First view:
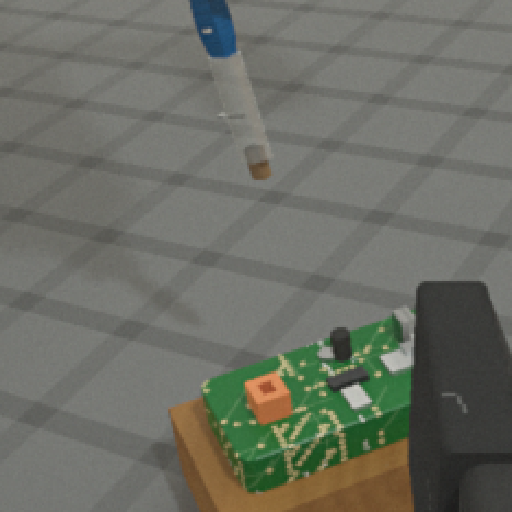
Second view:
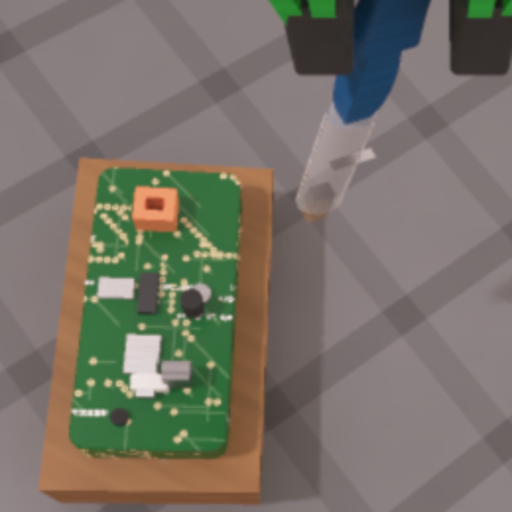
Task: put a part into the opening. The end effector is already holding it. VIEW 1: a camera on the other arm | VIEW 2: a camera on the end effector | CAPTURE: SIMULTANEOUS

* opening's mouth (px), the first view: (266, 387)
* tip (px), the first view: (262, 177)
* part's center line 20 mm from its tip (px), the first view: (240, 108)
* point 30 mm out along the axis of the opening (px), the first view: (250, 289)
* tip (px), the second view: (313, 213)
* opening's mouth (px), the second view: (154, 203)
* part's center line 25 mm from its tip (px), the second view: (340, 144)
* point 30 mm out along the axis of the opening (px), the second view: (137, 143)
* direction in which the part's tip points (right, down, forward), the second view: [-0.28, 0.42, 0.86]
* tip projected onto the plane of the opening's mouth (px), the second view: (307, 278)
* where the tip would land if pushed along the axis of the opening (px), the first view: (279, 292)

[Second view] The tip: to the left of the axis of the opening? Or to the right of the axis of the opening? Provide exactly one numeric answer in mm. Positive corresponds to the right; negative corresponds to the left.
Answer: 34.8

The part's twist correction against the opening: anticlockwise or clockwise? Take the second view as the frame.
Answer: The twist correction is clockwise.

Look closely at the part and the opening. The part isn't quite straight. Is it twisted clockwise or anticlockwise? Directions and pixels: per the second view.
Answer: anticlockwise

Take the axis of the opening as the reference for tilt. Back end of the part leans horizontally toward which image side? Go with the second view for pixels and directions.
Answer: Right

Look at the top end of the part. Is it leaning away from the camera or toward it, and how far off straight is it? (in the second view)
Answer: Away from the camera, 5 degrees

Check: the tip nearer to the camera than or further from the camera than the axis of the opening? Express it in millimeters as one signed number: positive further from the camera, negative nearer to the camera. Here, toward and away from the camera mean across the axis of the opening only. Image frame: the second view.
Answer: -23.5

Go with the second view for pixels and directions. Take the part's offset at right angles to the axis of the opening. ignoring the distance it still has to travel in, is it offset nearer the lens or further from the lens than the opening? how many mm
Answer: nearer the lens, 23.5 mm

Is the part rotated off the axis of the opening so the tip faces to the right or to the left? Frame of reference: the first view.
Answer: right

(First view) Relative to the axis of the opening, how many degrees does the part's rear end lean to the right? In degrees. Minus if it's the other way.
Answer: -8
